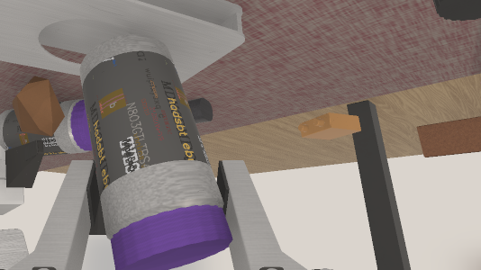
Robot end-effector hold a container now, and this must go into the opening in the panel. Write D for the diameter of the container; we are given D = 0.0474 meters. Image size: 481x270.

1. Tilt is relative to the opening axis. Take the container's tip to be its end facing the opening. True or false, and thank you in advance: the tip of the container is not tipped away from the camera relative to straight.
False
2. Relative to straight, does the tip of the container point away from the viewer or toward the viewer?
away
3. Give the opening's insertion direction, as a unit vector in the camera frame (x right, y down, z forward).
[0.00, -0.94, 0.33]
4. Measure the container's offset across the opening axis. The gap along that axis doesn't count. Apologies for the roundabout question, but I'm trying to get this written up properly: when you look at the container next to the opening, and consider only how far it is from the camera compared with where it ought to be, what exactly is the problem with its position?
It's too close to the camera
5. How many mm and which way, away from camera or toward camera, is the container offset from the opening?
4.3 mm toward the camera.
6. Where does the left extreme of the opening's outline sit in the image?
(38, 43)
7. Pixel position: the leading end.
(125, 65)
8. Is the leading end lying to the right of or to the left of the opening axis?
Right
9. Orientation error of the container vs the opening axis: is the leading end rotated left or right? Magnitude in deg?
Left, 12°
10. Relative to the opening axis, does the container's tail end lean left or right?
Right
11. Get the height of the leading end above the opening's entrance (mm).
10.9 mm
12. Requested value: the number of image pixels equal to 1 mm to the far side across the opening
0.9
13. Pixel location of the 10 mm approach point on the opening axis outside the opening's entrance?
(87, 64)
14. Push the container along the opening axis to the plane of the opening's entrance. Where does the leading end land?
(126, 46)
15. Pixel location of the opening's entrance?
(89, 47)
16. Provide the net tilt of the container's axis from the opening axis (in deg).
20°
